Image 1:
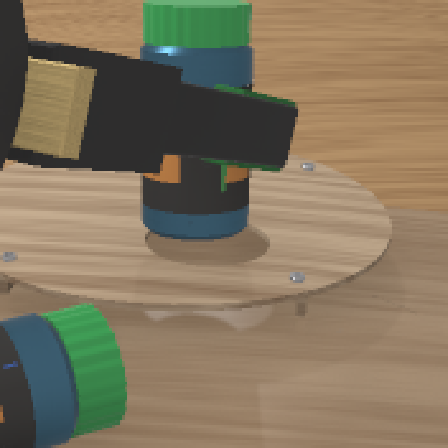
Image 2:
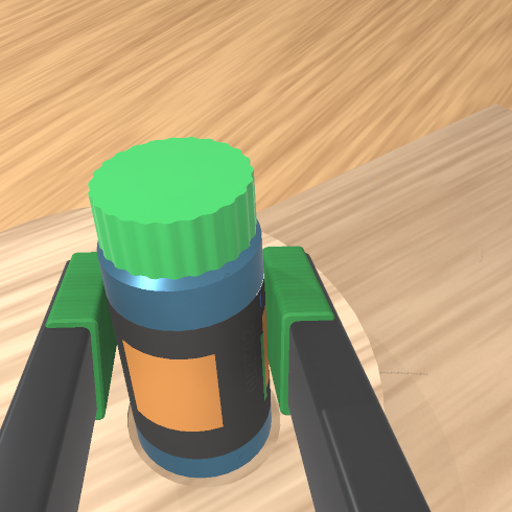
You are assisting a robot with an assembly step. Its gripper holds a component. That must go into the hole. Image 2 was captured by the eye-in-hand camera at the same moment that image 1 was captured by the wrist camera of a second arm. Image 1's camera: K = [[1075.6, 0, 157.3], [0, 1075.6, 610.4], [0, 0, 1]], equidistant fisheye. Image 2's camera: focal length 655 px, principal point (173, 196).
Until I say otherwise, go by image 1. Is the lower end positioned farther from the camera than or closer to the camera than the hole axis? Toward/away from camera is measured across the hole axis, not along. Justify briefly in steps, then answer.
Image 1: lower end at (195, 227), hole at (207, 239)
Image 2: lower end at (204, 422), hole at (203, 414)
Let g be the gap along the axis, d the offset away from image 1's camera, and s the offset to the right in image 1
s ≈ -3.9 mm
In image 1 it looks 3.9 mm out along the axis: 0.91 g + 0.41 d = 3.9
In image 2 it looks 0.2 mm across the axis (right is positive): -0.58 d + 0.81 s = 0.2
Solving: g = 6.9 mm, d = -5.8 mm
Final answer: closer

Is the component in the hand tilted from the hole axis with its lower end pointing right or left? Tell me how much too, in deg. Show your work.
Lower end at (195, 227)
50 mm back along its center line: (196, 68)
If it were straight, that would be at (199, 72)
The difference has a component of 2.9 px left
At about 3.47 px/mm, that's 2.9 / 3.47 = 0.8 mm
Its back end leans asin(0.8 / 50) = 1° that way, so its lower end points right
Final answer: 1° right

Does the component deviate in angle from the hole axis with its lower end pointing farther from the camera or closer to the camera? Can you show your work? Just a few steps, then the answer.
If it were straight, the component would be seen about 67° from end-on
It's seen about 73° from end-on
Its back end leans 73 - 67 = 6° farther from the camera, so its lower end points closer to the camera
Final answer: closer
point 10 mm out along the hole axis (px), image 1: (208, 211)
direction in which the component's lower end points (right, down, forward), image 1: [0.00, 0.80, 0.60]
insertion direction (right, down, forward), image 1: [-0.01, 0.72, 0.69]
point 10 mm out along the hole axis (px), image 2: (202, 390)
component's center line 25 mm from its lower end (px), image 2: (194, 349)
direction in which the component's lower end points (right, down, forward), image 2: [0.12, 0.84, 0.53]
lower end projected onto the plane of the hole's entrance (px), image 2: (204, 438)
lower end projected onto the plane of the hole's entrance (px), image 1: (194, 246)

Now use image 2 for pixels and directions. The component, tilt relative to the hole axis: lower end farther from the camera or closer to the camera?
closer

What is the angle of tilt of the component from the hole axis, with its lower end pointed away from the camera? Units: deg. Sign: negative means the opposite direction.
-5
